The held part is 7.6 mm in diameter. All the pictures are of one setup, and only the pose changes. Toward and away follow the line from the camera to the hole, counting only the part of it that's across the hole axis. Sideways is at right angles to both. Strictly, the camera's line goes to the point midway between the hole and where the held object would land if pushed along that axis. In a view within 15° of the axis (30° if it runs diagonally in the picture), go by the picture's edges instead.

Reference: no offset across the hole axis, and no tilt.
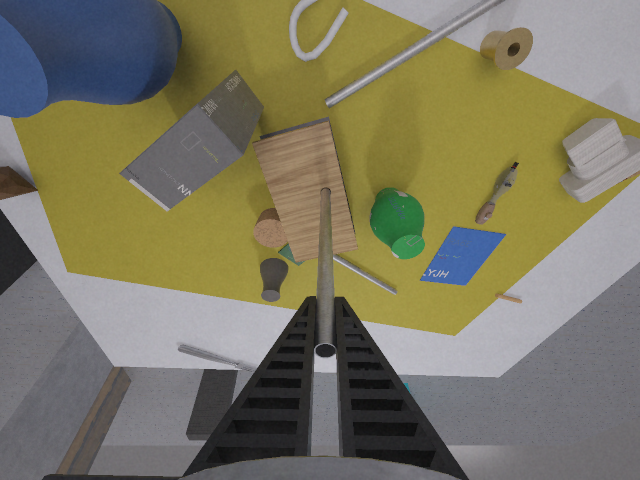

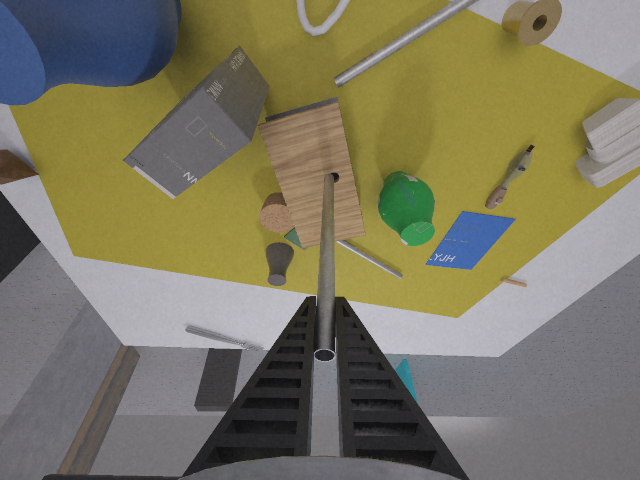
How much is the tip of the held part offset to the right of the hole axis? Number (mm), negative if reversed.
-3.9

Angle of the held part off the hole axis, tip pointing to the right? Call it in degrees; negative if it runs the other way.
1

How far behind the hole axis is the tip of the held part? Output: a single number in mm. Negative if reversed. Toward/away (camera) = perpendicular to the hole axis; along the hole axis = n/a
0.0
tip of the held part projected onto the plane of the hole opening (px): (329, 177)
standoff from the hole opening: 0.4 mm

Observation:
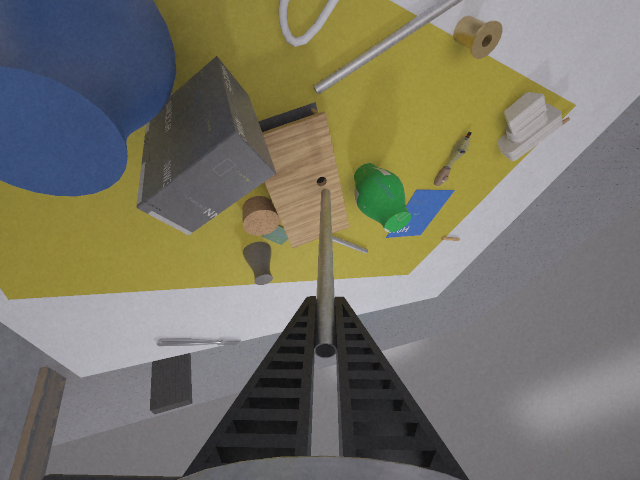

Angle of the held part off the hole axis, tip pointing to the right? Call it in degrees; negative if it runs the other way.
10

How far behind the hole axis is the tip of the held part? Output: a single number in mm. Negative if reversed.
3.6
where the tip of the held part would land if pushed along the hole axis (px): (321, 185)
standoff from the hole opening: 11.9 mm

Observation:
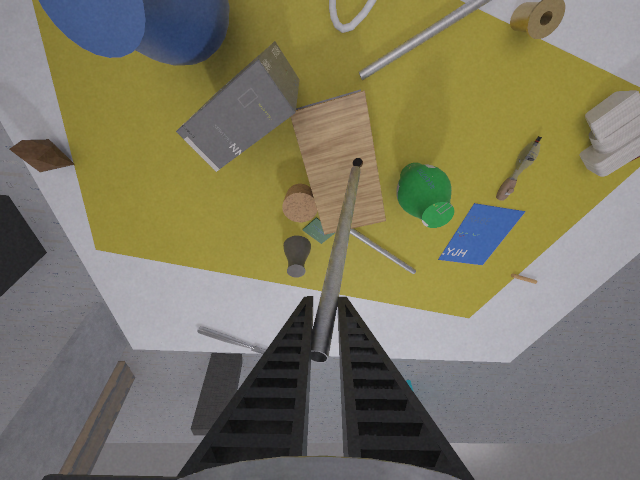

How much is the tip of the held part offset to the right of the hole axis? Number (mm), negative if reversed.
-4.0

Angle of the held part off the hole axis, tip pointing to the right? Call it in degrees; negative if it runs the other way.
10

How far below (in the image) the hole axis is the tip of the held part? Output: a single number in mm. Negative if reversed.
0.0
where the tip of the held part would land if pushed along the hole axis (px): (353, 162)

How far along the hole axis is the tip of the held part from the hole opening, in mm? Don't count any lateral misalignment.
Unclear at this size: about 11 to 36 mm. A closer look would settle it.

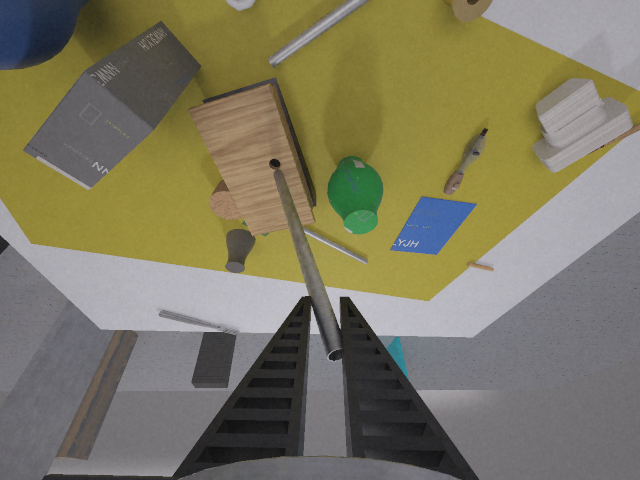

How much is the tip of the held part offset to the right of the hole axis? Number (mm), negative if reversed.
4.9

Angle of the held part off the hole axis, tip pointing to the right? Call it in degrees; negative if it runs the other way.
-14

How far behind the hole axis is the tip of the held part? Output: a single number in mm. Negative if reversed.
5.2
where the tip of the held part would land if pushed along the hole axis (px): (278, 172)
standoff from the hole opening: 3.2 mm

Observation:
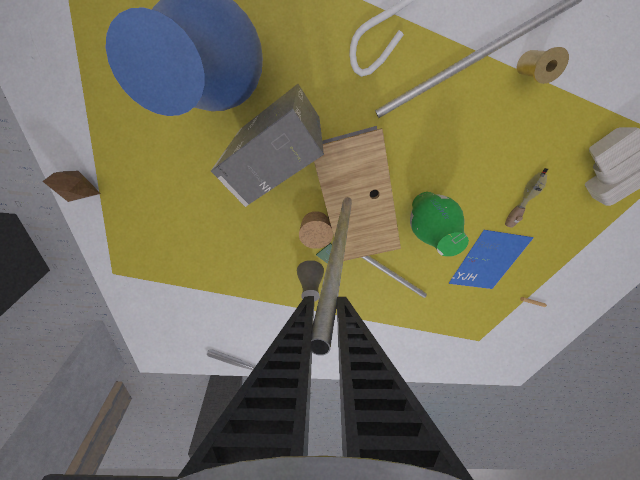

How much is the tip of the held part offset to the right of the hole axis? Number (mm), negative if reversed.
-23.3

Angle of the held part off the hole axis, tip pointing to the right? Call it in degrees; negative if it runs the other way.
7
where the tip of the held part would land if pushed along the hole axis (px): (346, 194)

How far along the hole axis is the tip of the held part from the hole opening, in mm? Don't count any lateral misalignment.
Unclear at this size: about 5 to 32 mm. A closer look would settle it.

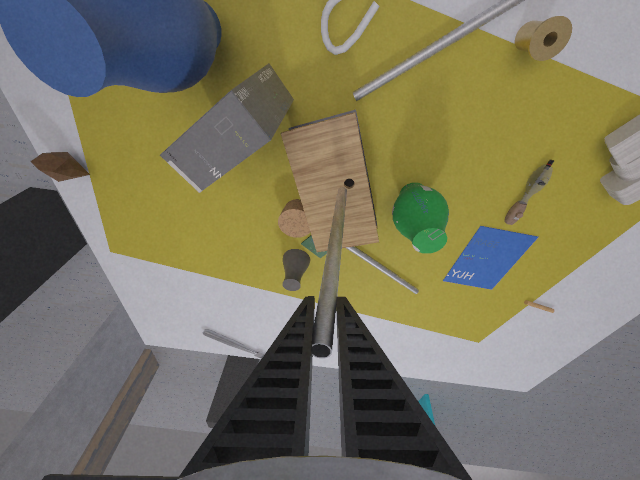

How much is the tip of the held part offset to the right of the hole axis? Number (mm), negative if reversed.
-4.7

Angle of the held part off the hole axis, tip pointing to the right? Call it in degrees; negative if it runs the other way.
-1

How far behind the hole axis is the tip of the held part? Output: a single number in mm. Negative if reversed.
4.0
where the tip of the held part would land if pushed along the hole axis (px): (343, 187)

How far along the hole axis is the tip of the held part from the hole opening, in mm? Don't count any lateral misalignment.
Unclear at this size: about 0 to 22 mm. A closer look would settle it.

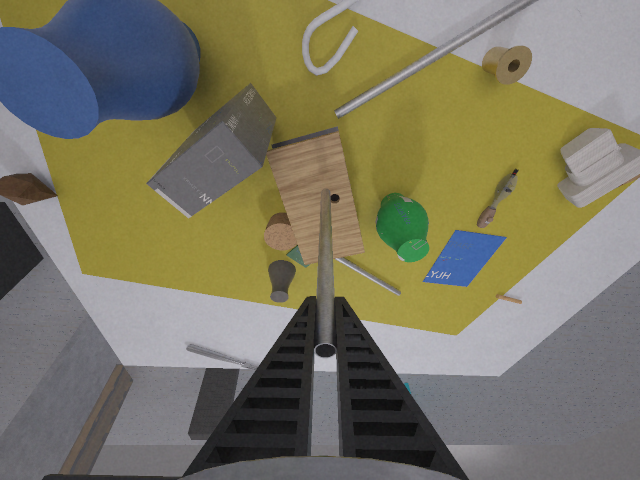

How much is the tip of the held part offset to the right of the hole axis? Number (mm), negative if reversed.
-7.4

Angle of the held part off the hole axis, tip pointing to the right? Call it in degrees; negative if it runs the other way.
0

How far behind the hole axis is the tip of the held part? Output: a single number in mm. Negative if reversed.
-8.8
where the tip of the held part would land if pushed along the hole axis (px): (325, 189)
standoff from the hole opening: 8.4 mm
